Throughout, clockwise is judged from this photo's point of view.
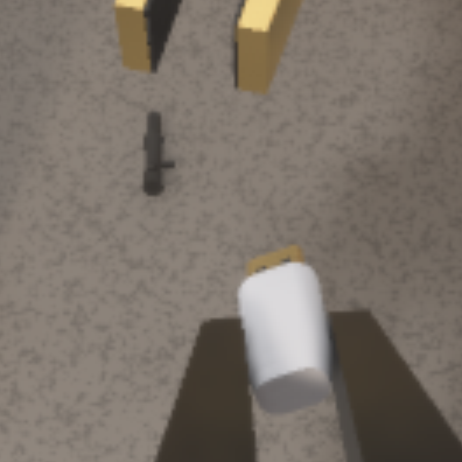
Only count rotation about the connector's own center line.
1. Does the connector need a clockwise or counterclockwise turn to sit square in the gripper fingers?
clockwise

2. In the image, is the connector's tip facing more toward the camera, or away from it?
away
